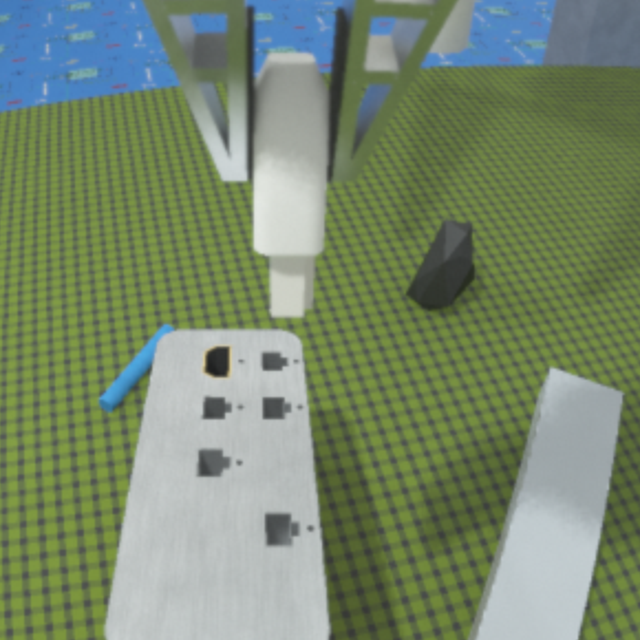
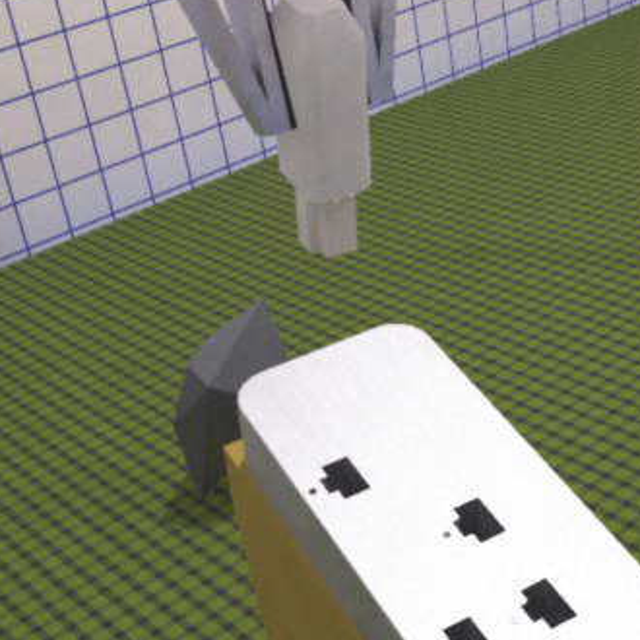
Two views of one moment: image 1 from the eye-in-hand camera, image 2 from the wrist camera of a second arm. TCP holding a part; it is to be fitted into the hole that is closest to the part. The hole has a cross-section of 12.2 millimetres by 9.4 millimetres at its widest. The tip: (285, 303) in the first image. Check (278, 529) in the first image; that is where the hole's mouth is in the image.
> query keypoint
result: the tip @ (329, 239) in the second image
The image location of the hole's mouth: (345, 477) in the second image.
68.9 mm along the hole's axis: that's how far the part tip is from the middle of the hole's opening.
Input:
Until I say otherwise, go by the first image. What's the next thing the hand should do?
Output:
It's lined up and straight, so slide it straight in.
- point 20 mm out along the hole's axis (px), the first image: (280, 474)
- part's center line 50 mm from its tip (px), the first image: (291, 70)
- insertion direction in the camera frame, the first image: [0.00, 0.84, 0.54]
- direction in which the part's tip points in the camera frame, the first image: [0.00, 0.84, 0.54]
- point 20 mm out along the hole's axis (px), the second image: (341, 415)
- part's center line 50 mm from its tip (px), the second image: (313, 12)
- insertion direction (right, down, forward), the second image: [0.00, 0.77, 0.63]
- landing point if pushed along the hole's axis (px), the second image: (345, 477)
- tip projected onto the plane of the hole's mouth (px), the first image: (278, 529)
